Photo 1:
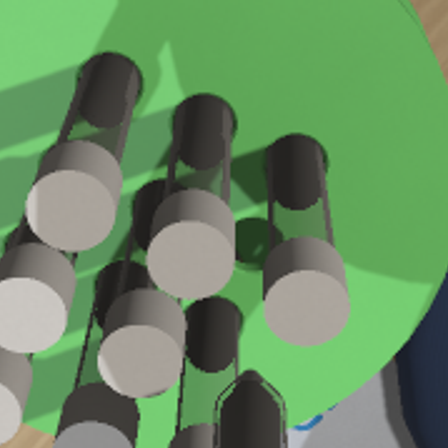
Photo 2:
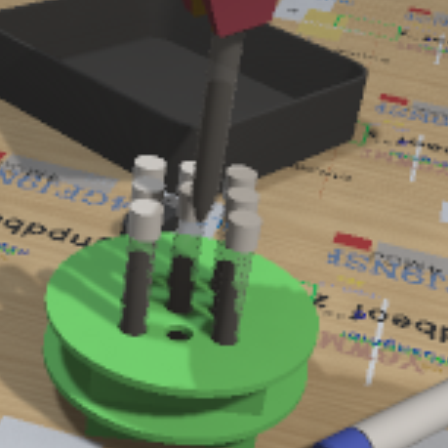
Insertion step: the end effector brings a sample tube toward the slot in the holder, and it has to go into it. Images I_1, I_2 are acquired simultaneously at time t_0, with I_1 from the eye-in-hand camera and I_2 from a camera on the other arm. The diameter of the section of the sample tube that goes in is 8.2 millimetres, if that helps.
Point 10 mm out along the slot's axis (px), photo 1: [252, 277]
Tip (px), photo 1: [250, 376]
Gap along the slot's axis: 39.2 mm
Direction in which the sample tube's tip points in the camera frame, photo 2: [-0.11, 0.80, 0.59]
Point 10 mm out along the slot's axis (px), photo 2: [182, 305]
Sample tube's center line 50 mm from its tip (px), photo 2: [224, 59]
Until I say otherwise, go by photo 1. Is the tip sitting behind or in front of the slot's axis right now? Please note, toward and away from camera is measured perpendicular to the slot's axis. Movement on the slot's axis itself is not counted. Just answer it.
In front
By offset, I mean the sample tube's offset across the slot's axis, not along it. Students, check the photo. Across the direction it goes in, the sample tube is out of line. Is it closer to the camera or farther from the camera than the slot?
Closer
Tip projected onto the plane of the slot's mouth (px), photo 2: [183, 330]
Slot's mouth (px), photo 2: [178, 331]
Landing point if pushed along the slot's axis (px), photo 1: [250, 235]
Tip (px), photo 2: [199, 222]
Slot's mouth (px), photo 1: [252, 246]
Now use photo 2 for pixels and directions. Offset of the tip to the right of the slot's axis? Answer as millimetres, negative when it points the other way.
1.4
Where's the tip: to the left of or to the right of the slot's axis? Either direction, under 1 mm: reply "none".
Right
